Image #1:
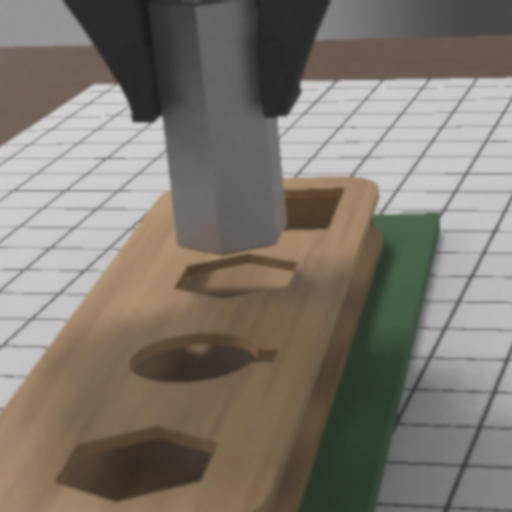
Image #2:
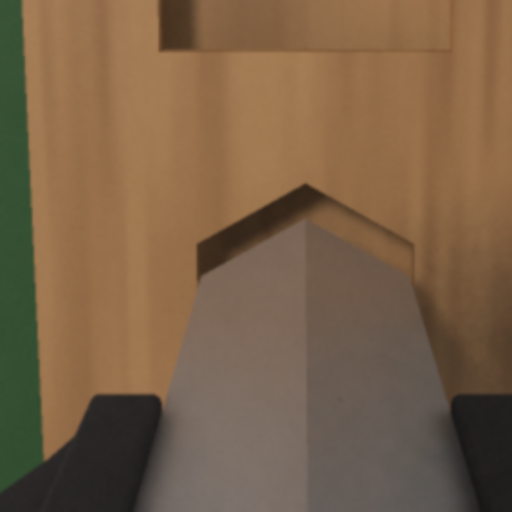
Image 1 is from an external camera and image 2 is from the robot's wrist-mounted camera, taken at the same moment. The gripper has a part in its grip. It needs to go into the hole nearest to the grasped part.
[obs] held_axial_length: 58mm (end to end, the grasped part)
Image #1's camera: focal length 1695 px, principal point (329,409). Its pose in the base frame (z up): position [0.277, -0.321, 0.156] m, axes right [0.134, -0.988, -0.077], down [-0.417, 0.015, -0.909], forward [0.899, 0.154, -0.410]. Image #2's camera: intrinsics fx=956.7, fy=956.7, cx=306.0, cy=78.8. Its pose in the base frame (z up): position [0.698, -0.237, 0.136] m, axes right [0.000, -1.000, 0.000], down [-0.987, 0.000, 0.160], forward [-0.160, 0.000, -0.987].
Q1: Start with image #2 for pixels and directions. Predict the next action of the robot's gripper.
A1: It's lined up and straight, so push it straight in.
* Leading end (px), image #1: (232,237)
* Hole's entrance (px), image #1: (236,275)
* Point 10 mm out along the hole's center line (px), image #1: (232,235)
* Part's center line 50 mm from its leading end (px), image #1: (211,24)
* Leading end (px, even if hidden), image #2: (305,329)
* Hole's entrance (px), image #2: (305,304)
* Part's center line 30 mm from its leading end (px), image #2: (306,475)
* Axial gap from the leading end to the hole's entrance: 9.1 mm
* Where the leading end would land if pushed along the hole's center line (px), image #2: (305,299)
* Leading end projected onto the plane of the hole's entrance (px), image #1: (236,274)
